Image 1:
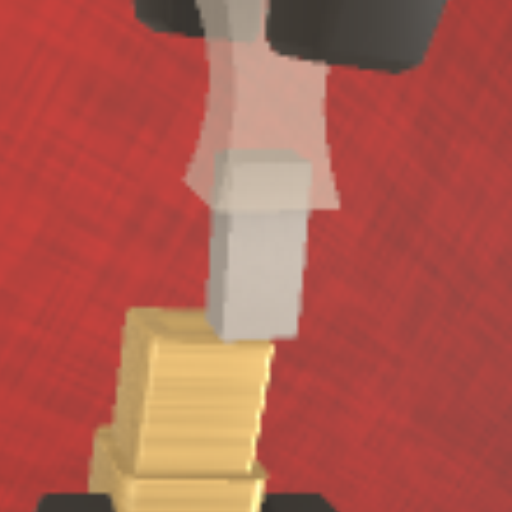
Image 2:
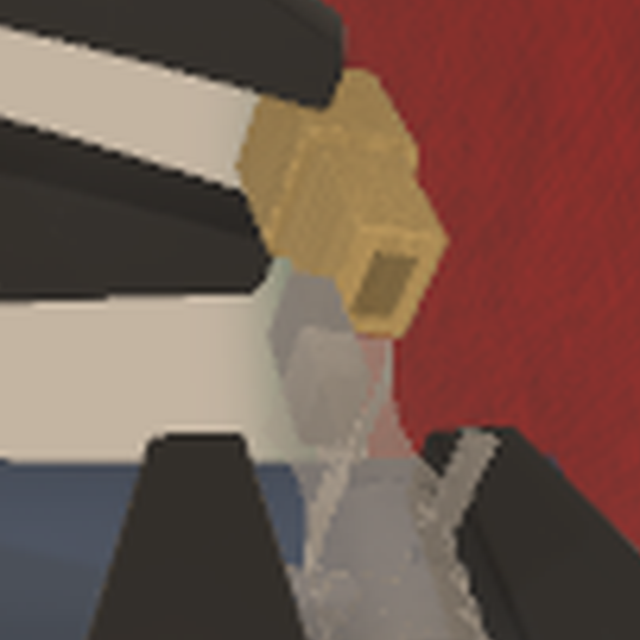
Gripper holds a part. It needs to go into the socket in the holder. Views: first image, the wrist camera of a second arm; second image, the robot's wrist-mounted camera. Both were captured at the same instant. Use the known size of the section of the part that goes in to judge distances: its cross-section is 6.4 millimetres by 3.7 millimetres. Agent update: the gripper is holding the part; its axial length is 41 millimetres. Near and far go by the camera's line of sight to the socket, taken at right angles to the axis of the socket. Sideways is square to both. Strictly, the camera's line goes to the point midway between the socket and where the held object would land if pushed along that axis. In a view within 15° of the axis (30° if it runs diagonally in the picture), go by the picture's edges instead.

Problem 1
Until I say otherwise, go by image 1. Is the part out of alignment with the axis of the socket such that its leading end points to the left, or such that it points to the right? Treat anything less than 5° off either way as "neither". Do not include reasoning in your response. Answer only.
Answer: neither
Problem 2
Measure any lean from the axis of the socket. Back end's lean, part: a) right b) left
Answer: b
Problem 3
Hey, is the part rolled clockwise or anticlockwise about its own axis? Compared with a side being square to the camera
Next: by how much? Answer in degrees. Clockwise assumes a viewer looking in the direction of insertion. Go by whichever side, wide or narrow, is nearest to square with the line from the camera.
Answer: Hard to tell from this view: somewhere between 20° anticlockwise and 48° anticlockwise. A closer look or another angle would help.
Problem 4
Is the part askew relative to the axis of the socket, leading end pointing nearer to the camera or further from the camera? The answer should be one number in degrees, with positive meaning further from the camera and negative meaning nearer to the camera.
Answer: +7
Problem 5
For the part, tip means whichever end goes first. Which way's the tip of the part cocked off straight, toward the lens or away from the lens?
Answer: Away
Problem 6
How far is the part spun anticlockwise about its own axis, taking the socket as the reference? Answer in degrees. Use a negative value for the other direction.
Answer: +1
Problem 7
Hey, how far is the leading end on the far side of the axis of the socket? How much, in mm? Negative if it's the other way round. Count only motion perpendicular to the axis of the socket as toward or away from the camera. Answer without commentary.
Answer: -6.6
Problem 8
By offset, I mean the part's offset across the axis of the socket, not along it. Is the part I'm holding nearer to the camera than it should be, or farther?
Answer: It's nearer than it should be.
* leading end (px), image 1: [250, 329]
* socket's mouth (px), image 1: [199, 323]
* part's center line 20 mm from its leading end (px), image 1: [266, 77]
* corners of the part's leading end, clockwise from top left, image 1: [205, 322], [278, 317], [296, 337], [221, 342]
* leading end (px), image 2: [299, 306]
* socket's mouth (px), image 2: [383, 286]
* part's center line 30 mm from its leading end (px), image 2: [383, 563]
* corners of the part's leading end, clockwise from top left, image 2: [288, 269], [332, 276], [309, 341], [266, 335]
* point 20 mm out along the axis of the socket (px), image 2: [459, 460]
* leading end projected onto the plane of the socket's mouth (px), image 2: [292, 289]
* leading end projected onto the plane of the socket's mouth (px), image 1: [246, 355]
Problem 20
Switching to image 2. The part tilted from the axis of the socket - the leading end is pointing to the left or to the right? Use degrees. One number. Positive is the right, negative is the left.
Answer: +1
